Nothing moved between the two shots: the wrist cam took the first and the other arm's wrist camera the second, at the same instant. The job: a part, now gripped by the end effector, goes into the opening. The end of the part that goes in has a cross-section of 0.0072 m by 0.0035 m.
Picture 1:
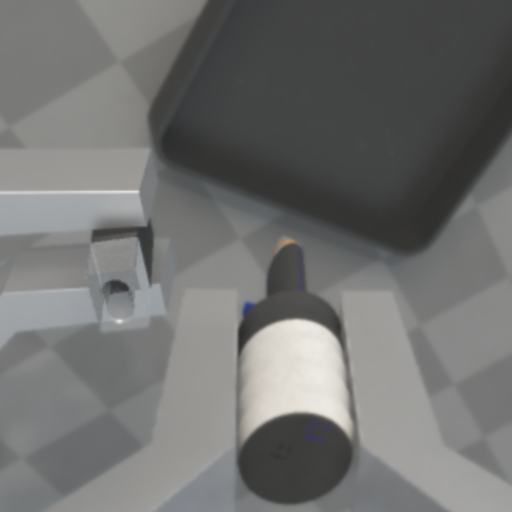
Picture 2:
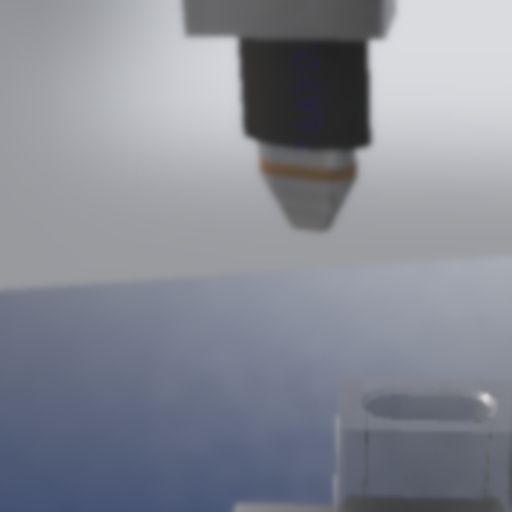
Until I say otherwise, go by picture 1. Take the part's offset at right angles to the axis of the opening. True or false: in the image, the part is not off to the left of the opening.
True
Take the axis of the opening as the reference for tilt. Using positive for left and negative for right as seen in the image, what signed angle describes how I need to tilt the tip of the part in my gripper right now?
3°
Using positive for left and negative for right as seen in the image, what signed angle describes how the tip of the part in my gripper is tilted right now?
-3°
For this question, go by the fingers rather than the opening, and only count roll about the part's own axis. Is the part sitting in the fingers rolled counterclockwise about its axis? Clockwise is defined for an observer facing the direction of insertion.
No
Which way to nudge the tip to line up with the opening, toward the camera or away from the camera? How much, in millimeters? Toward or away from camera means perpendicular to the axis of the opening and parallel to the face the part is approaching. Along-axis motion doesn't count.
Away, 11.1 mm
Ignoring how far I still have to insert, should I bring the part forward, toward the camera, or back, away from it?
I should bring it back.
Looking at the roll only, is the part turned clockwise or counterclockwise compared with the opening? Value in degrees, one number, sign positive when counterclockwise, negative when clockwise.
-22
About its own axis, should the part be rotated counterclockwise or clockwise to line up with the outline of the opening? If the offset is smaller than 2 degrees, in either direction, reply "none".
Counterclockwise
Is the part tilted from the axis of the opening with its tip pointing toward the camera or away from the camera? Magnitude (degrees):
Away, 3 degrees
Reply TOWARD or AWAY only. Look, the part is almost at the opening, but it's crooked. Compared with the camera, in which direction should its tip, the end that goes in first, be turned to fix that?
TOWARD
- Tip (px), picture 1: [283, 244]
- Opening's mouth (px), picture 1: [118, 301]
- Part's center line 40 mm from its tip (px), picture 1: [295, 457]
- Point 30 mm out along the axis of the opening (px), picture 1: [102, 462]
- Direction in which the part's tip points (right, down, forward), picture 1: [-0.02, -0.54, 0.84]
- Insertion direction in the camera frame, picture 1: [-0.07, -0.58, 0.81]
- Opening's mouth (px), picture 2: [429, 403]
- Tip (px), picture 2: [310, 227]
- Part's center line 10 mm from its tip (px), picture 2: [304, 92]
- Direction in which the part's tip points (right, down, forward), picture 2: [0.02, 0.87, 0.48]
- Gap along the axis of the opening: 1.7 mm
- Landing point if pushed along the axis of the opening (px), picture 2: [310, 248]
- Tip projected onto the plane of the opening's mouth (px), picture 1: [282, 237]
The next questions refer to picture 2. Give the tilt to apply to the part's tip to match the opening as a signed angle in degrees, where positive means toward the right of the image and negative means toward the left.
-3°
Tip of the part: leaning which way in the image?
Right
